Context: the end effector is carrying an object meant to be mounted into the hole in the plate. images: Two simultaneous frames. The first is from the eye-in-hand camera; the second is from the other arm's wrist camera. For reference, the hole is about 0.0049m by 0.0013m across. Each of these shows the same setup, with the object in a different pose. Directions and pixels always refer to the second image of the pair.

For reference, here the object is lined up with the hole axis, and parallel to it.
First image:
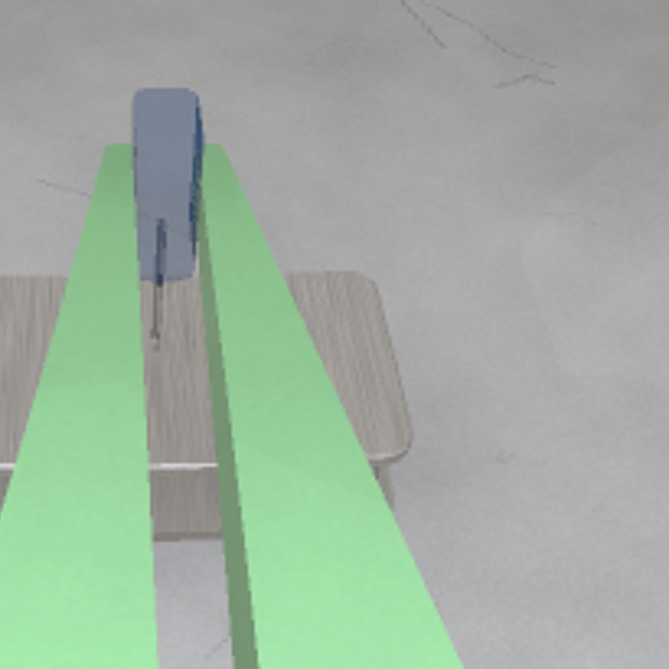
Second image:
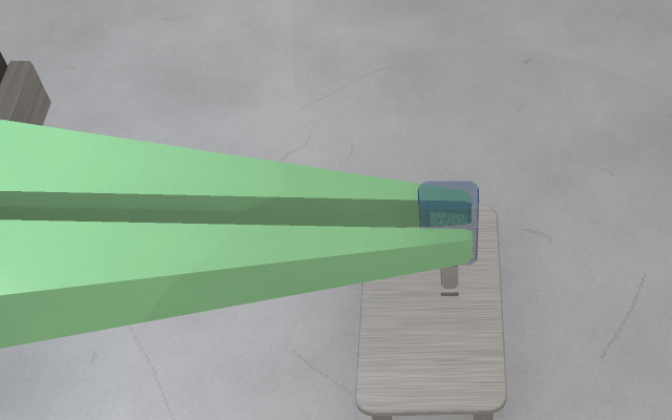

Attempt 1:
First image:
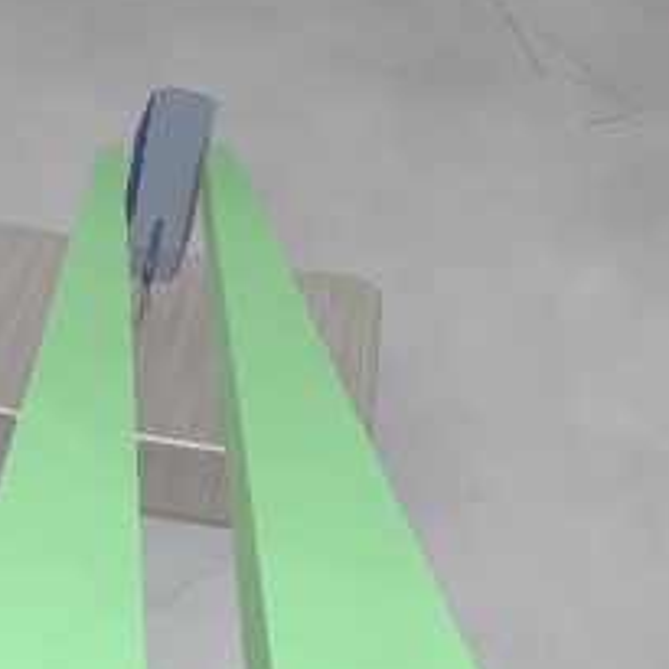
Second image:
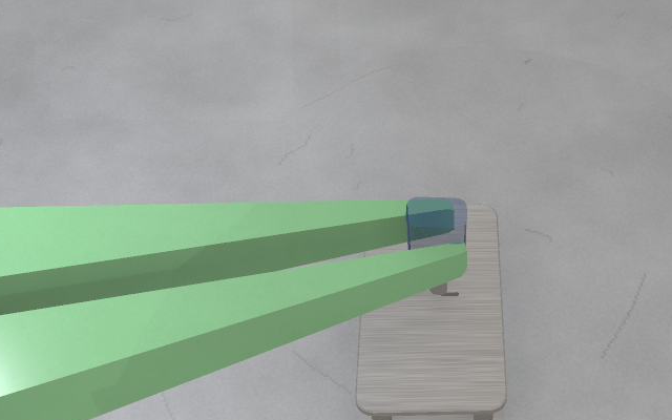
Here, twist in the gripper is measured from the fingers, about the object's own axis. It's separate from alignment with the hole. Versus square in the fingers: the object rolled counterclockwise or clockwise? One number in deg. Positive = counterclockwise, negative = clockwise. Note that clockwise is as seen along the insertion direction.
-16

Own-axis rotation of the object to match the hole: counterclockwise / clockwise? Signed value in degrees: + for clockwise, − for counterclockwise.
-3
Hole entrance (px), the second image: (449, 294)
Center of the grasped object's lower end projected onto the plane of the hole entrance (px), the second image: (438, 294)
